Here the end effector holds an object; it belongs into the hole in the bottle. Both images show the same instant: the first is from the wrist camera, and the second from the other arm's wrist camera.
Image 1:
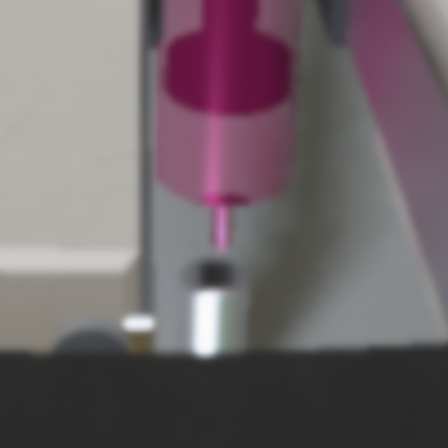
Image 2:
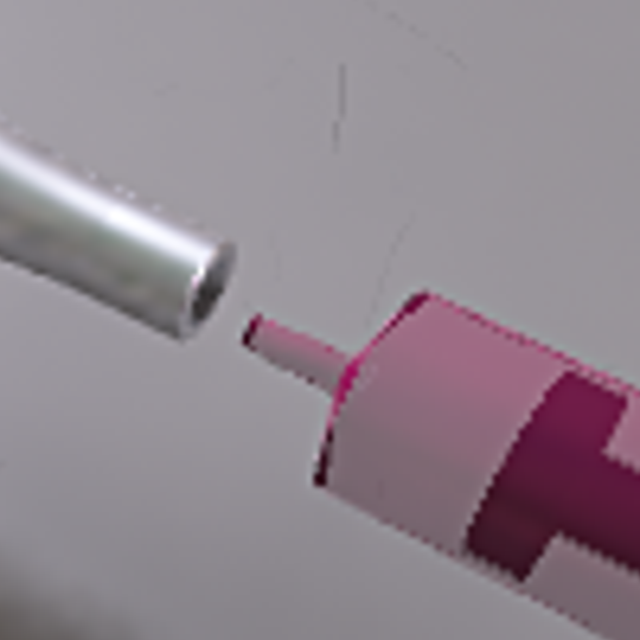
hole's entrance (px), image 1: (214, 274)
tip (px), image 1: (222, 242)
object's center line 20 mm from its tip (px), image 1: (225, 138)
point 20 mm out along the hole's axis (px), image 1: (217, 173)
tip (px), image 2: (250, 330)
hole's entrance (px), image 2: (208, 292)
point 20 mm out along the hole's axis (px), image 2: (383, 377)
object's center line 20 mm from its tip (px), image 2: (428, 418)
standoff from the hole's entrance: 6 mm
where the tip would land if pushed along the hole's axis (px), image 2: (201, 306)
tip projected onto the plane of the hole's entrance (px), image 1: (221, 271)
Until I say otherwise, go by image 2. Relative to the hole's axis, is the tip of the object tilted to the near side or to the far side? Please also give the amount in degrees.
0°
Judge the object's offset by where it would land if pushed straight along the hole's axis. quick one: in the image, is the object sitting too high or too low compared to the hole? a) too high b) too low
b
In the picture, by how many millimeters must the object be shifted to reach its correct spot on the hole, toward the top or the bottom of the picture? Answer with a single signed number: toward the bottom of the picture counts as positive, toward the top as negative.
-2 mm
